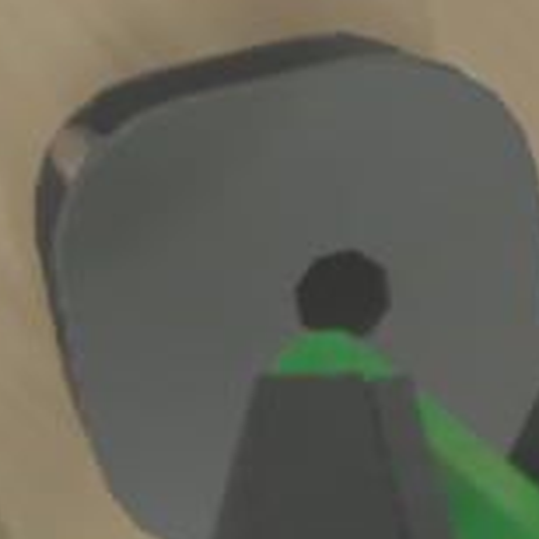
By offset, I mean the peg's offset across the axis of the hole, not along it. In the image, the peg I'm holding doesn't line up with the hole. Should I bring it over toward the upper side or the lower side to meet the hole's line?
lower

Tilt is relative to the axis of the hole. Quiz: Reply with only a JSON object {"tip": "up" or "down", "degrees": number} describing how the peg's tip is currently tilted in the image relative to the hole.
{"tip": "down", "degrees": 3}

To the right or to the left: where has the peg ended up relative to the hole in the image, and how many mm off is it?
To the left, 8.8 mm

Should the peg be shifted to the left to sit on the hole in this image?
No

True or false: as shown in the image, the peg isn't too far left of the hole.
False
